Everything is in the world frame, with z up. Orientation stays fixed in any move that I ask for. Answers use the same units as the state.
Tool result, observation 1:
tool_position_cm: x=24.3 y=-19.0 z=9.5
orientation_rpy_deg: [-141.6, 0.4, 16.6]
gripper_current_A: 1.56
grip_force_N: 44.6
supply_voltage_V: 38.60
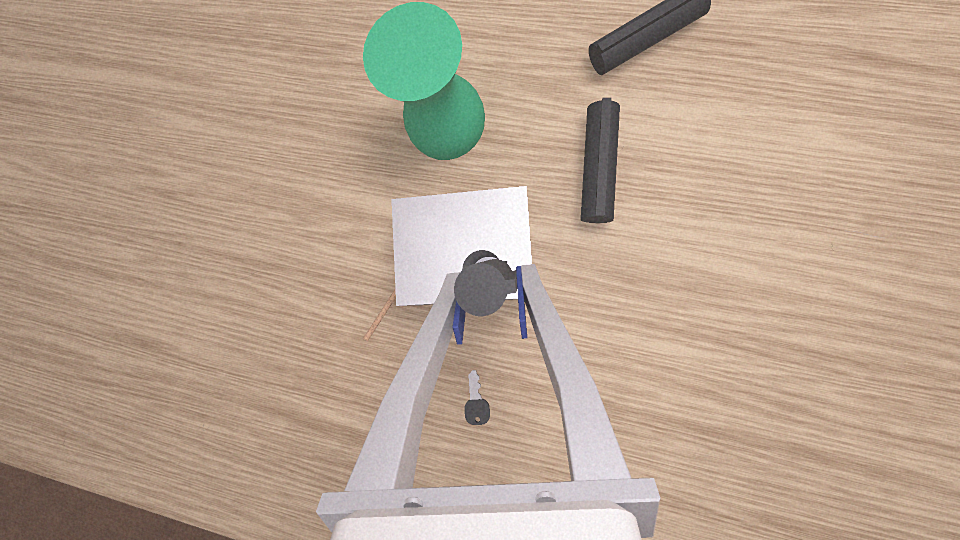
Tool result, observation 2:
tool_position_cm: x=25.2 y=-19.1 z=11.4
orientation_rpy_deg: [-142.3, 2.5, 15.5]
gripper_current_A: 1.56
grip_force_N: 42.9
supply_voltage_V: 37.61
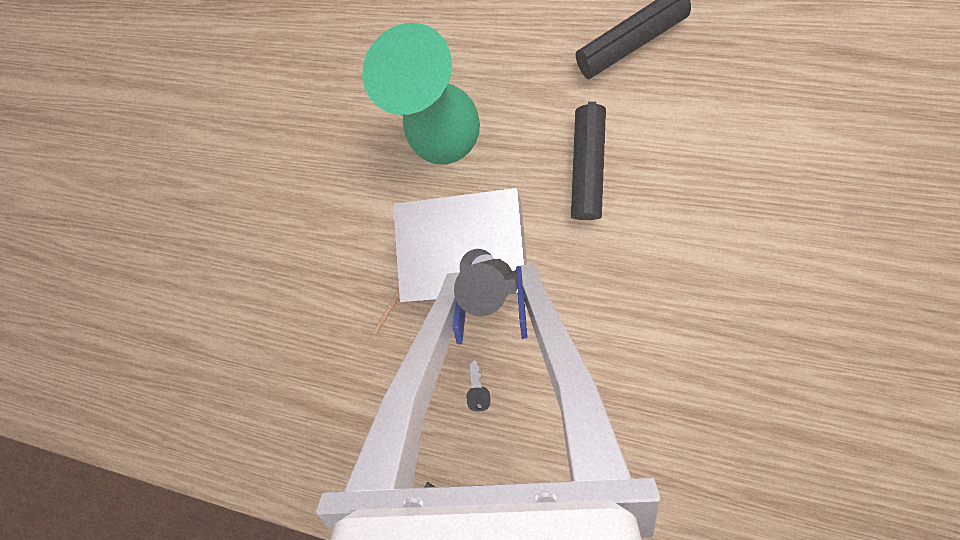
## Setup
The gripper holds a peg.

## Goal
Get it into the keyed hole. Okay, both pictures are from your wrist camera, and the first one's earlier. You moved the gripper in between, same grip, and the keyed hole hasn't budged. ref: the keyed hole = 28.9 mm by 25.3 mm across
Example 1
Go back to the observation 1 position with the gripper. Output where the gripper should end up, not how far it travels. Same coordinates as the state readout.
x=24.3 y=-19.0 z=9.5
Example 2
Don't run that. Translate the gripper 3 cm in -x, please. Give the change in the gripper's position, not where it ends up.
x=-3.0 y=0.0 z=0.0
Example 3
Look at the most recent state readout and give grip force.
42.9 N
